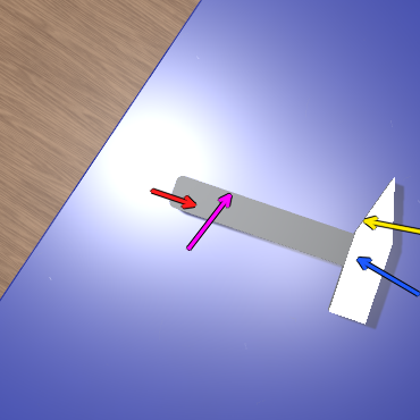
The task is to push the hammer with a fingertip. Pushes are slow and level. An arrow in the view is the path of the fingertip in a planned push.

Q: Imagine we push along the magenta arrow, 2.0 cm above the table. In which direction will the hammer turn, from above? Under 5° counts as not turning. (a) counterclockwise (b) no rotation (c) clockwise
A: c
